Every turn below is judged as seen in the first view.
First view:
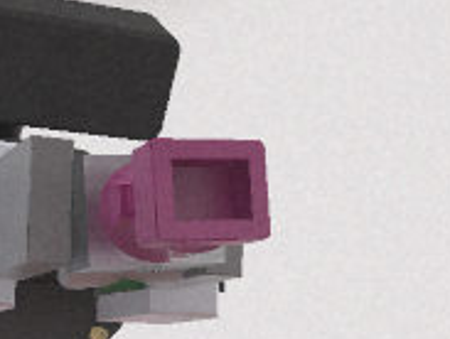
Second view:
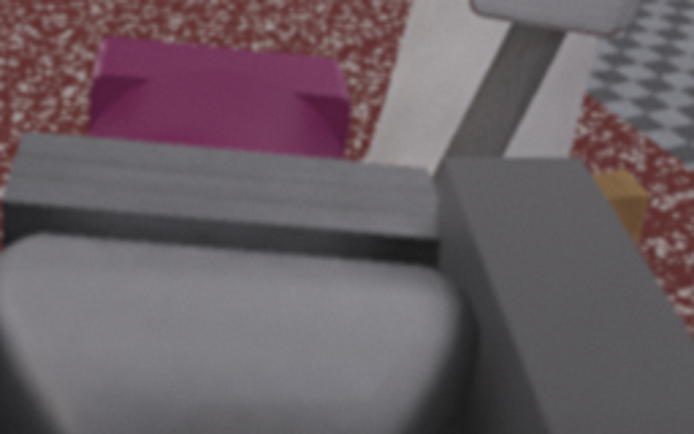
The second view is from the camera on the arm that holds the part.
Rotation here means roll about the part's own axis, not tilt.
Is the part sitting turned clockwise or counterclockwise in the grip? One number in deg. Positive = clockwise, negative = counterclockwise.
-5.7

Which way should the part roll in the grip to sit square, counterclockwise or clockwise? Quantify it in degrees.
Clockwise, 5.7°
